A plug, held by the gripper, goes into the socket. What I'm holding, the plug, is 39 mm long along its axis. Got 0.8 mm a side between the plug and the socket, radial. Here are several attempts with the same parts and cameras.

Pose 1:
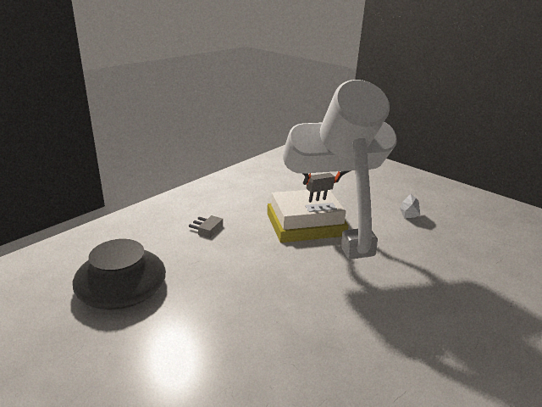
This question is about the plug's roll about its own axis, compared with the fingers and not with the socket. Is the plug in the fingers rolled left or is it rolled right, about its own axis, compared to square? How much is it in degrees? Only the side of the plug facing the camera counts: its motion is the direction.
18° right

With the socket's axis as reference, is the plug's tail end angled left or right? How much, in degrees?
4° right
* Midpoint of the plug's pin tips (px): (317,200)
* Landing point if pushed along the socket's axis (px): (316,206)
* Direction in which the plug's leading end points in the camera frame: [-0.12, 0.87, 0.49]
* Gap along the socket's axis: 10.0 mm

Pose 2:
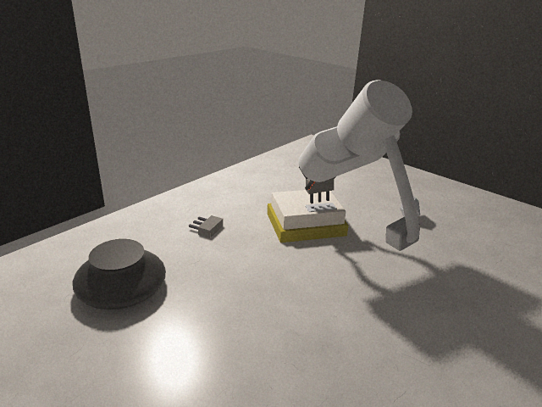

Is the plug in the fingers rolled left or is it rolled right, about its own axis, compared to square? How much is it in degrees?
20° left

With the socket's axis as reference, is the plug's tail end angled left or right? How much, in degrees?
5° left

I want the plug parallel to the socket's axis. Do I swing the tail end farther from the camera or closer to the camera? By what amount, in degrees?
2° farther
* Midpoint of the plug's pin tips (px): (319,201)
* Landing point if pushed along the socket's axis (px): (319,206)
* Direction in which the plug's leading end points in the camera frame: [0.05, 0.86, 0.50]
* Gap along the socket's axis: 7.1 mm

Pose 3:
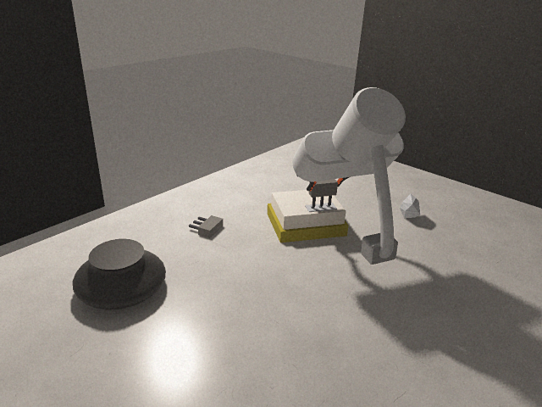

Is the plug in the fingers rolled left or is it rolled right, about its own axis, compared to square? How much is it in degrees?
5° left

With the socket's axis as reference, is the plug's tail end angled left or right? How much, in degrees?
1° left

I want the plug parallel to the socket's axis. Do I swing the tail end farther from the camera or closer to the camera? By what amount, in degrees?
0°
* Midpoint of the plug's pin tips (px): (321,206)
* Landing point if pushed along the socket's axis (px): (321,207)
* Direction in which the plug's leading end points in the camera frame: [-0.03, 0.88, 0.48]
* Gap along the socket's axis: 2.5 mm

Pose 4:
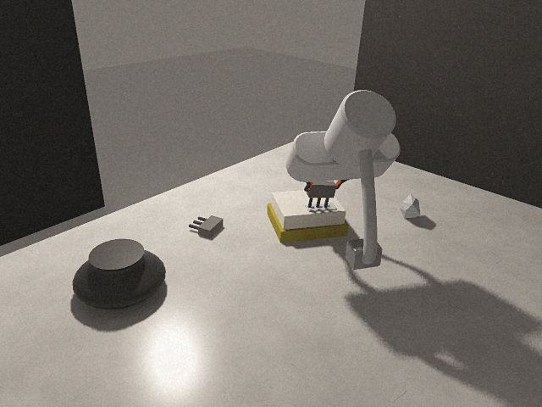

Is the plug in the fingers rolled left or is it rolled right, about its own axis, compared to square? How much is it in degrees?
0°

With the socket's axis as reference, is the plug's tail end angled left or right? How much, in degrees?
6° right
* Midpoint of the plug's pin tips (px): (317,207)
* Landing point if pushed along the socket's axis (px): (317,208)
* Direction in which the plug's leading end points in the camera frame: [-0.14, 0.86, 0.48]
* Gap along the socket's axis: 2.7 mm

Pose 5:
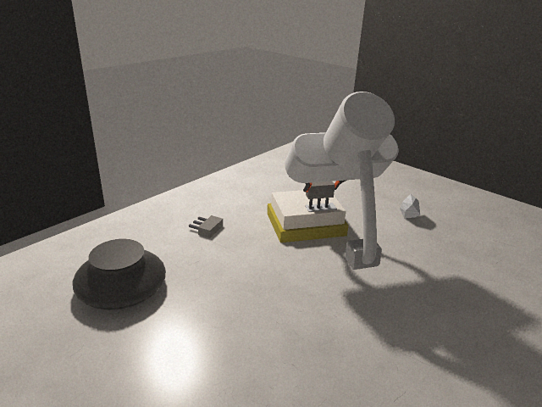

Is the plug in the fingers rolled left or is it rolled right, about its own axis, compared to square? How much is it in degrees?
0°

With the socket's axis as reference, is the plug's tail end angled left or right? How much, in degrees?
0°

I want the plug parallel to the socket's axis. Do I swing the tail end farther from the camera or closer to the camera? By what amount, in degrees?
0°
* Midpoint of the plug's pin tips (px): (318,207)
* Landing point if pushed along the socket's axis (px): (318,207)
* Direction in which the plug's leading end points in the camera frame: [-0.04, 0.87, 0.48]
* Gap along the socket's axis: 0.2 mm

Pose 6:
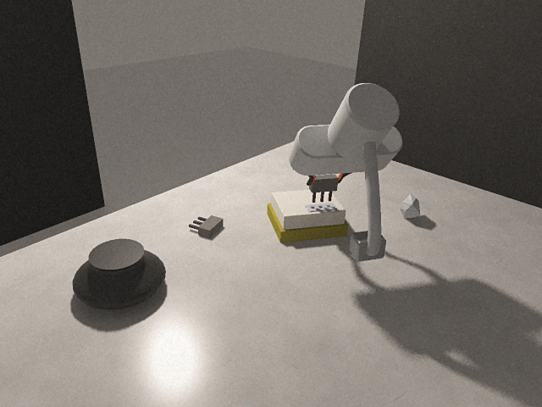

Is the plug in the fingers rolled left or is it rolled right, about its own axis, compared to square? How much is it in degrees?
0°

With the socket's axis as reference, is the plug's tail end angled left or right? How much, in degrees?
0°

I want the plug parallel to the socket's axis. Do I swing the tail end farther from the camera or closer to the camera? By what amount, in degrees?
0°
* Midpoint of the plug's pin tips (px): (321,201)
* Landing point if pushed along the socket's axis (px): (321,206)
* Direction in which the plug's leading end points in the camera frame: [-0.04, 0.87, 0.48]
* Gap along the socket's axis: 8.6 mm

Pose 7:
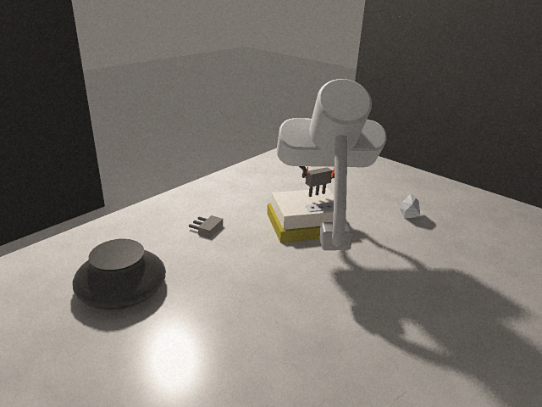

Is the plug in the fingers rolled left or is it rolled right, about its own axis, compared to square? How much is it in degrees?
28° right

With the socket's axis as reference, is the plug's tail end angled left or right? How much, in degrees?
1° right

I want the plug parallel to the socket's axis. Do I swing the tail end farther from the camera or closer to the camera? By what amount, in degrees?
1° closer
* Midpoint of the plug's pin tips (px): (316,194)
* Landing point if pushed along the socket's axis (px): (316,199)
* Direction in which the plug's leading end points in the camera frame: [-0.06, 0.88, 0.46]
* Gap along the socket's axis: 7.0 mm

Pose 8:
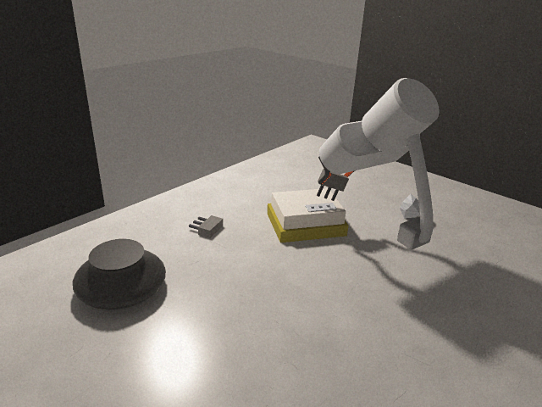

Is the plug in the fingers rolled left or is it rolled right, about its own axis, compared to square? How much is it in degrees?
21° left

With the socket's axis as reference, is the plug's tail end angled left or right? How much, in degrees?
17° right

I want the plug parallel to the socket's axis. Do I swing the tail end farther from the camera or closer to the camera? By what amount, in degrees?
13° closer
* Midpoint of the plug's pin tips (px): (325,198)
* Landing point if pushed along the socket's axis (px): (324,206)
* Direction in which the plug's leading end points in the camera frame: [-0.36, 0.88, 0.30]
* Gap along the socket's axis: 13.3 mm
